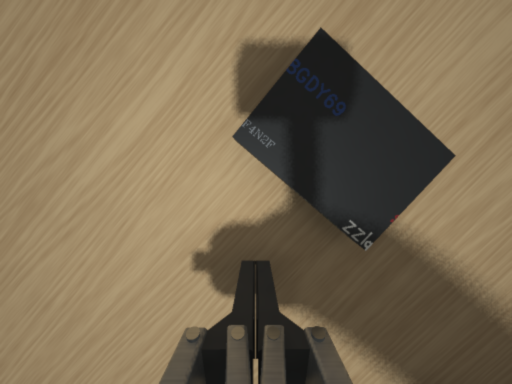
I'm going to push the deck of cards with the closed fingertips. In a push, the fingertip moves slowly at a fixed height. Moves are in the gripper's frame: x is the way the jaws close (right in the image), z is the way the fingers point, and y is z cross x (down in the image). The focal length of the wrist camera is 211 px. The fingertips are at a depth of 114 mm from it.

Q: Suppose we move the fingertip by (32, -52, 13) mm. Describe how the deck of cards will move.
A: It slides along with almost no turn.
